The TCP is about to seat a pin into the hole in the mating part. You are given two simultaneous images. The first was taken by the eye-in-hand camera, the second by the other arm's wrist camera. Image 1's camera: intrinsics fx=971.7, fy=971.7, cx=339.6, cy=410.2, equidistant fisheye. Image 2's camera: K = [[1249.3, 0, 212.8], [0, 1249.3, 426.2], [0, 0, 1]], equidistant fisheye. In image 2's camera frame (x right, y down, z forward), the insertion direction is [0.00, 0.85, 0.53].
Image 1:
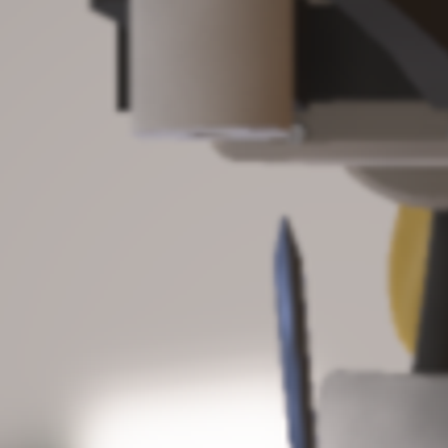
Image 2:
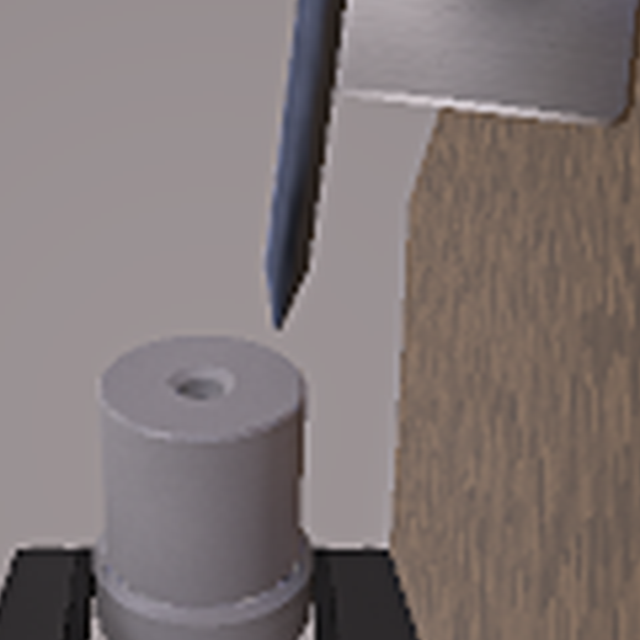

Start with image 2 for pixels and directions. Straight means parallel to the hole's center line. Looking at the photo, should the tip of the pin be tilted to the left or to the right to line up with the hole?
To the right.

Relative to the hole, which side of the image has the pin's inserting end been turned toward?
Left

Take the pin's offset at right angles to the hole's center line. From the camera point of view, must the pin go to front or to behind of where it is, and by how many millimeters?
To behind, 8.2 mm

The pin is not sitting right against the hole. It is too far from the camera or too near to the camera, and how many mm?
Too near to the camera, by 8.2 mm.
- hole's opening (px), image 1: (211, 135)
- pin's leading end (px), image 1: (284, 215)
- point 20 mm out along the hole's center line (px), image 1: (212, 300)
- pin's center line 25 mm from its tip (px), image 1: (299, 412)
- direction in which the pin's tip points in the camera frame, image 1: [-0.07, -0.99, -0.11]
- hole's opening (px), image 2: (202, 381)
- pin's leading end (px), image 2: (277, 329)
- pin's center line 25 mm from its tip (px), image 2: (317, 31)
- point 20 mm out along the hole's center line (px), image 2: (201, 178)
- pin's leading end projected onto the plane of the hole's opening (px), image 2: (274, 429)
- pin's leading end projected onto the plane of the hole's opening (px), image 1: (284, 137)

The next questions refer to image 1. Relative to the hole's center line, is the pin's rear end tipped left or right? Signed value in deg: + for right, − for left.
4
